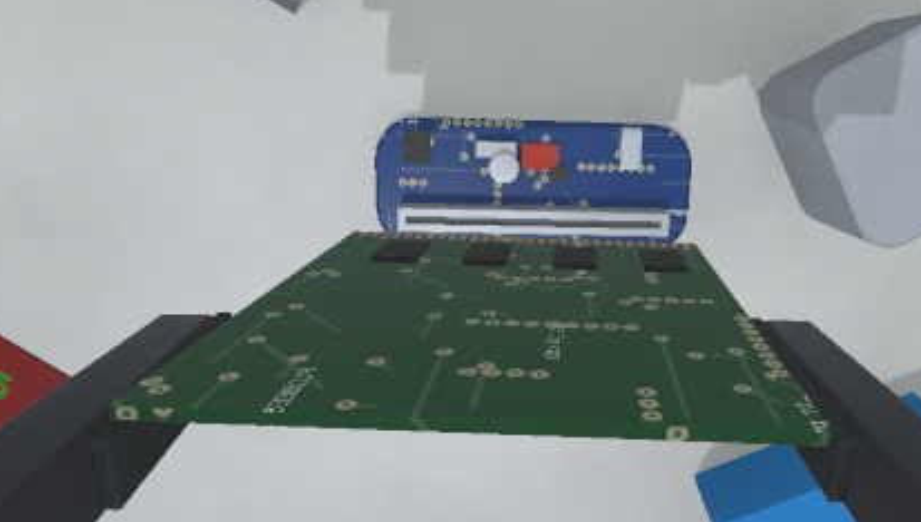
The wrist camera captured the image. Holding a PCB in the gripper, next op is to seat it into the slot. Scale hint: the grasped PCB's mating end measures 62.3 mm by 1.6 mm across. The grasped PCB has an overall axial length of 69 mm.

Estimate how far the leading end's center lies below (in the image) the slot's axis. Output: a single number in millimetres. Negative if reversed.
-4.6

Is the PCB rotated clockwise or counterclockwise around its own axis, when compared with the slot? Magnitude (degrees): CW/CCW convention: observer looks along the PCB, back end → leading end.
0°

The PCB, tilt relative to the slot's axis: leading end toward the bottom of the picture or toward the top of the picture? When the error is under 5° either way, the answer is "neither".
neither

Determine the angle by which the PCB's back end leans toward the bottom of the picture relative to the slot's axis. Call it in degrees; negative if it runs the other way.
1

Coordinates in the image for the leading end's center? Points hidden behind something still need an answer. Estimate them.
(524, 241)

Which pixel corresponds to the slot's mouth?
(535, 222)

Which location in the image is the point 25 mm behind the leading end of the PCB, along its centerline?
(513, 280)

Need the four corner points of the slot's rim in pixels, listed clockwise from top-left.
(408, 216), (658, 221), (658, 229), (408, 224)

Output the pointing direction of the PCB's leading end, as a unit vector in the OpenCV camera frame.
[0.01, -0.24, 0.97]

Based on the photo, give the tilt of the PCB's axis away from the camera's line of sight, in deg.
14

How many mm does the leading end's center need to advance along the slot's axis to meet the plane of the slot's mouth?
Can't tell exactly when looking along the axis: roughly 38 to 55 mm. A look from the side would help.

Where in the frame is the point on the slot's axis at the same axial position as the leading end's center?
(542, 265)

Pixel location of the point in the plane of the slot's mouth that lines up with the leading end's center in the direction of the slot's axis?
(522, 204)

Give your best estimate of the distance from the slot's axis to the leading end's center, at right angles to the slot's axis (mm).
5.6
